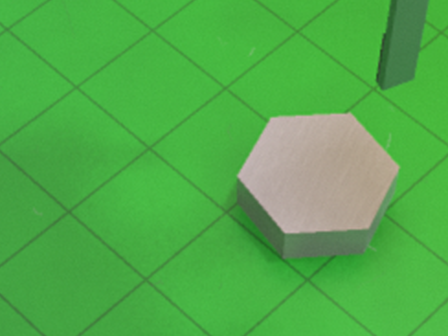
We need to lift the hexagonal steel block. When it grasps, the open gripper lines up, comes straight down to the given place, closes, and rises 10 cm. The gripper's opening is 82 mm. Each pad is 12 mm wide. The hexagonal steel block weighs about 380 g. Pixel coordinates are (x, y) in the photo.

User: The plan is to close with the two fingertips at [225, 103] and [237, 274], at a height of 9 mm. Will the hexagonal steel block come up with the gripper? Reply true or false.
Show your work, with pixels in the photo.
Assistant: Way in: clear.
The fingers overlap it by 9 mm from their tips.
They meet a corner or a slope.
That's too steep for friction to hold.
Answer: false
